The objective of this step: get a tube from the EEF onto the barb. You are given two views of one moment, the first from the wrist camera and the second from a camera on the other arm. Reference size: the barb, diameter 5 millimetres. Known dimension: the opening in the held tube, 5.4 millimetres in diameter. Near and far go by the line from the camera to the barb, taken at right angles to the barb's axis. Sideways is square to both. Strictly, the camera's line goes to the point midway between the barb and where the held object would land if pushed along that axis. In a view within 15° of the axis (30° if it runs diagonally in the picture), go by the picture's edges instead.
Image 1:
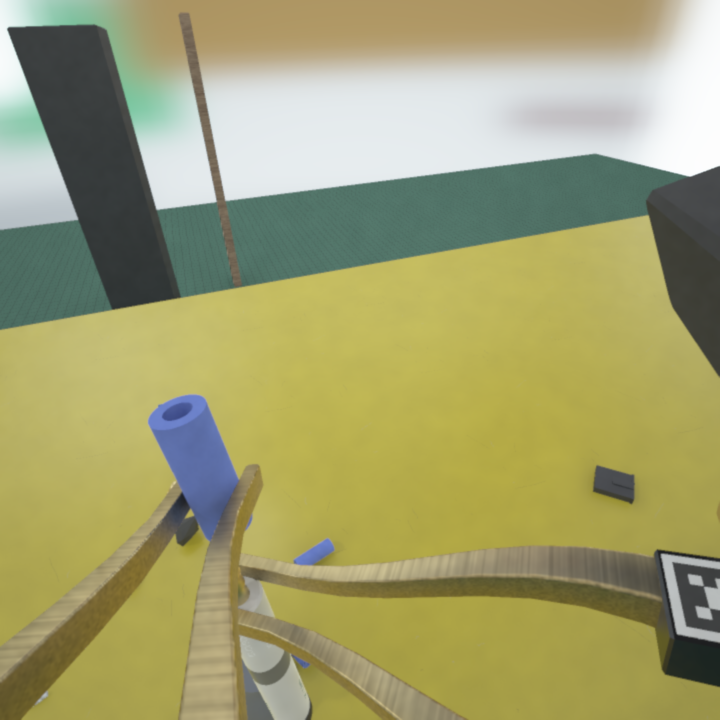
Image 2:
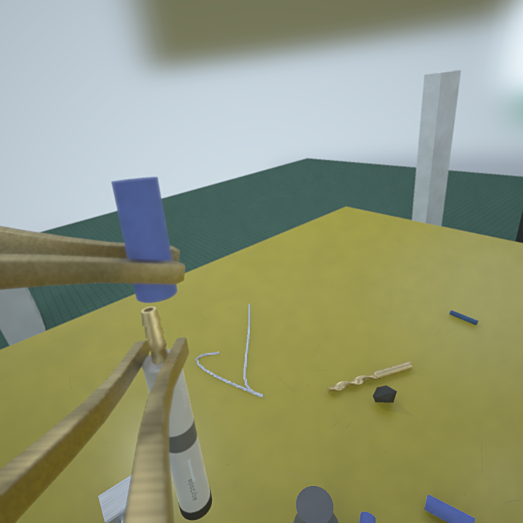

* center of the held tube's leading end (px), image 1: [228, 523]
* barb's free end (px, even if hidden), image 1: [218, 552]
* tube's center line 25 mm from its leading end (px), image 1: [185, 429]
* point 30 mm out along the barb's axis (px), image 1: [167, 444]
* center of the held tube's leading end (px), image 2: [157, 295]
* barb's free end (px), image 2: [148, 309]
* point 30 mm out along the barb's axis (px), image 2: [121, 198]
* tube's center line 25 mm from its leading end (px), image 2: [138, 197]
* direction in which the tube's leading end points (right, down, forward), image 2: [0.09, 0.95, 0.30]
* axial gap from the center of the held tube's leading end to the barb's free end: 4.8 mm
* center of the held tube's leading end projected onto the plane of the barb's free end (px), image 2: [161, 311]
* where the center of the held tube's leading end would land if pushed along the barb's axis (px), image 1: [235, 538]

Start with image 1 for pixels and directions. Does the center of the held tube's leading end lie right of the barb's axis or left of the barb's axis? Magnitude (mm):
right, 4.1 mm

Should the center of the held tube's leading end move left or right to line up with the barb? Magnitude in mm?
left, 4.1 mm

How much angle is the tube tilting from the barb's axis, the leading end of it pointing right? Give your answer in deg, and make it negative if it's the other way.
1

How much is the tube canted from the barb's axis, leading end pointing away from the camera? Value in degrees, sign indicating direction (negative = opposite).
-3

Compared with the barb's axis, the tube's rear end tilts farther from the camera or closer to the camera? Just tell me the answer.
farther

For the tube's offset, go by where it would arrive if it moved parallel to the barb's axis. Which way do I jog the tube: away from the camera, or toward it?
toward

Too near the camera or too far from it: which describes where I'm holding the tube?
Too far from it.

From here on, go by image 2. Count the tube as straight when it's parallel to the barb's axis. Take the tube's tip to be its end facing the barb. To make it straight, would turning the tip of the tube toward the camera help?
No

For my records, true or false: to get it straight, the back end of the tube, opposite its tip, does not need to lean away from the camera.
True
